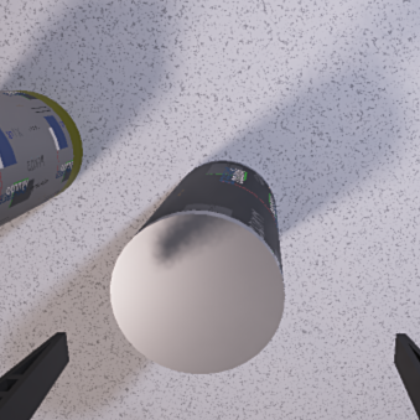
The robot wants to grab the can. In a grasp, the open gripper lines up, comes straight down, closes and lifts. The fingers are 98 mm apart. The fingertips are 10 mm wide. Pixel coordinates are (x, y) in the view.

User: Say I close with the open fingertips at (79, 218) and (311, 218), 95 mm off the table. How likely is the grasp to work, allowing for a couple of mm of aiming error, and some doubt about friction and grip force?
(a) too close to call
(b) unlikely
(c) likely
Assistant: a
